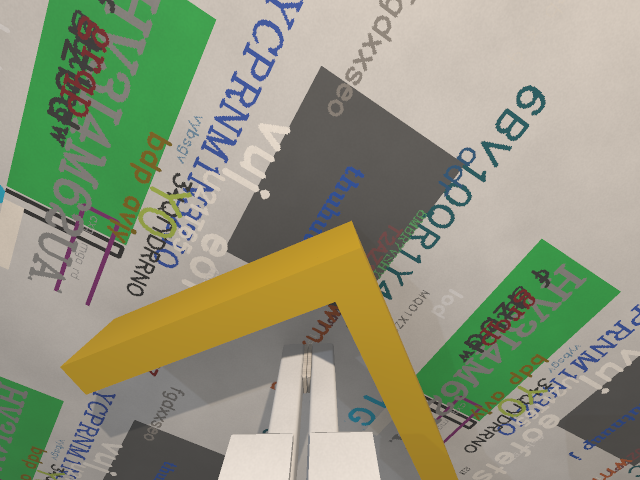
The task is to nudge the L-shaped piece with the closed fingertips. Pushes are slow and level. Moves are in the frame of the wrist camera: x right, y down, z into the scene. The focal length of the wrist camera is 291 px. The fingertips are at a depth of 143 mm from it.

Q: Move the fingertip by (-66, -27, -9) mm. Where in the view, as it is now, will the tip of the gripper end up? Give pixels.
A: (165, 301)

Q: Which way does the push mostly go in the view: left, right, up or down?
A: left

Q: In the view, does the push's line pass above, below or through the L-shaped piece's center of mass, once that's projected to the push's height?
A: Below it

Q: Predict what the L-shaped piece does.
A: It slides, and turns clockwise by about 15° (seen from above).

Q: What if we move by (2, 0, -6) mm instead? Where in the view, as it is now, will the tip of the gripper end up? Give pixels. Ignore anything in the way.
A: (311, 356)

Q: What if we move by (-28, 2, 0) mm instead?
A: (251, 356)

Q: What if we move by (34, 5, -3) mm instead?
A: (378, 364)

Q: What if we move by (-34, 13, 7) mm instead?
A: (242, 372)
